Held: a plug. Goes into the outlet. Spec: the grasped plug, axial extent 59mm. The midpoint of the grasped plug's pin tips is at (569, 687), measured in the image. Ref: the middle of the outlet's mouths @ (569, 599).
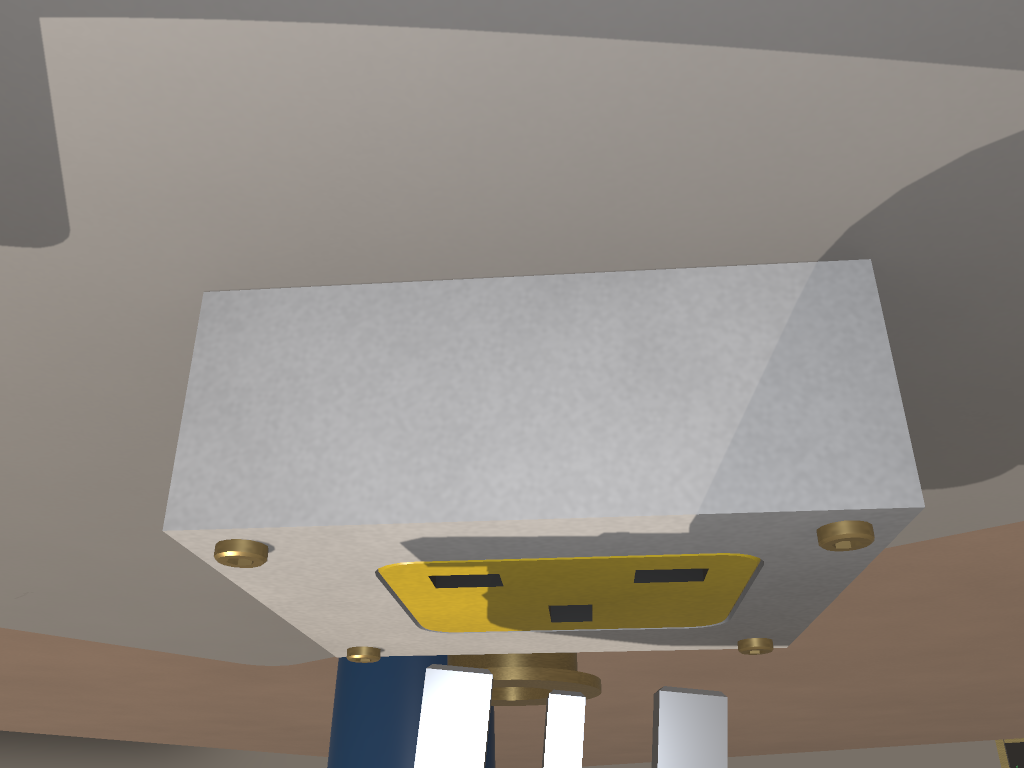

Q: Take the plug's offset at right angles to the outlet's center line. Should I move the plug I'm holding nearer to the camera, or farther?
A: I should move it farther.
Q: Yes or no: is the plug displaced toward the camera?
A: Yes
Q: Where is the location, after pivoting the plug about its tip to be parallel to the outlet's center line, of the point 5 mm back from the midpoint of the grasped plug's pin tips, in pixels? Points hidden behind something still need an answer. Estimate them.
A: (571, 738)
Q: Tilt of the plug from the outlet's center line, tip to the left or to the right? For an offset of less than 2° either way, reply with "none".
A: right
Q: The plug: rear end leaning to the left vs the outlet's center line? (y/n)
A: yes
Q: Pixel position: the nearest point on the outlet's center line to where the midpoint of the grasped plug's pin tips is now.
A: (573, 696)
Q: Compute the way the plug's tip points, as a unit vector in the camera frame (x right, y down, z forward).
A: [0.09, -0.92, 0.39]
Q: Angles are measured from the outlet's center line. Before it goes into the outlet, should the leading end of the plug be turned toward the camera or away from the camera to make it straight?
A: away
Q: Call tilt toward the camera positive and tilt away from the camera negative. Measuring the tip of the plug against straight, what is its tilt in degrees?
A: +3°
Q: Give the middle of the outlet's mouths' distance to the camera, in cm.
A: 11.1 cm
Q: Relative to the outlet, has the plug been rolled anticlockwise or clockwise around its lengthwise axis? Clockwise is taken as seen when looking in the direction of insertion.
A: clockwise
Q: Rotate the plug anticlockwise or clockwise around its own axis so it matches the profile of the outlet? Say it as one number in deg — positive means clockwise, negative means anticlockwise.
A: -5
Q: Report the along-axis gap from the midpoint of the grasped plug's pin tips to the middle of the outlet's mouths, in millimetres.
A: 11 mm
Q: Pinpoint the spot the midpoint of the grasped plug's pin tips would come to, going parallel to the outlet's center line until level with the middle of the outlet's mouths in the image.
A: (566, 585)
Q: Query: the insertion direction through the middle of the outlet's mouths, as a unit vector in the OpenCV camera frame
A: [-0.01, -0.89, 0.45]
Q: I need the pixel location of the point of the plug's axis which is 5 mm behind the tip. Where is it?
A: (566, 738)
